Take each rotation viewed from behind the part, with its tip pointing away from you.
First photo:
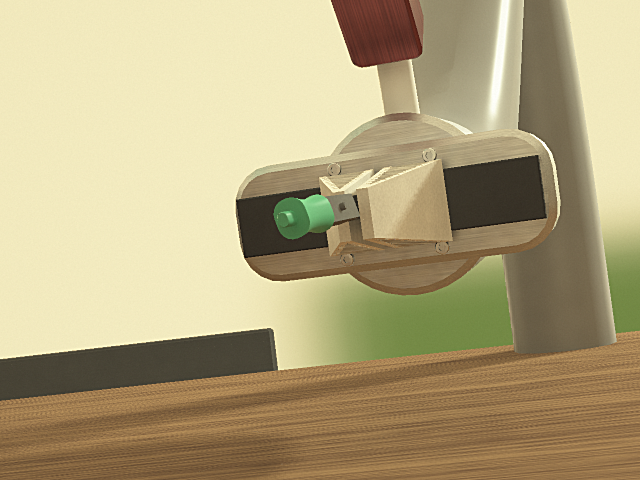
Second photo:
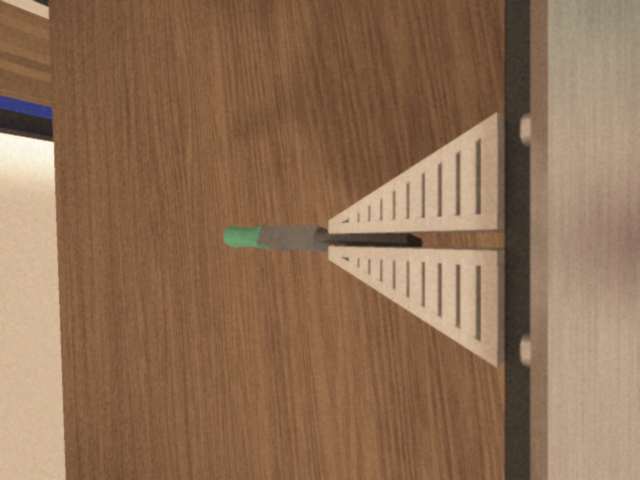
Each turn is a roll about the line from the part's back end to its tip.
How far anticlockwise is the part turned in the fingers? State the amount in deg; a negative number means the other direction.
-13.5
